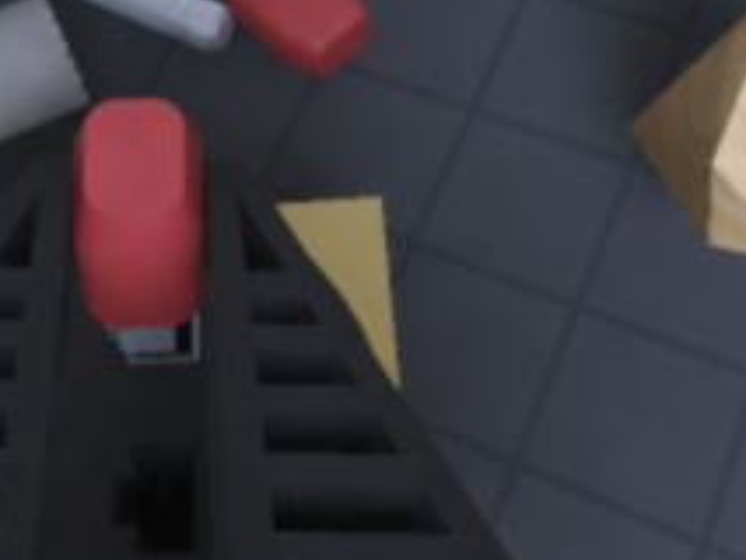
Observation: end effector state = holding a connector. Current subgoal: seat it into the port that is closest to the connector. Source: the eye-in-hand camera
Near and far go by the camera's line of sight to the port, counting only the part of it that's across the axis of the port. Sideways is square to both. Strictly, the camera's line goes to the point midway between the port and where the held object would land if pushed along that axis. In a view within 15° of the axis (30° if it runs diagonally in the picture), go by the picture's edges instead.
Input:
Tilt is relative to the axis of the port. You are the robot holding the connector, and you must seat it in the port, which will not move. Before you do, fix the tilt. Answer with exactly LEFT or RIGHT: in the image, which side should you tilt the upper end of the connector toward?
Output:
LEFT

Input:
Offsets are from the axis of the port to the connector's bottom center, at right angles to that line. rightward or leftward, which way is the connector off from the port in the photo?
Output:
leftward

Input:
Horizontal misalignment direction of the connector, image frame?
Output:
left

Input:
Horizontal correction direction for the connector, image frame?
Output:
right
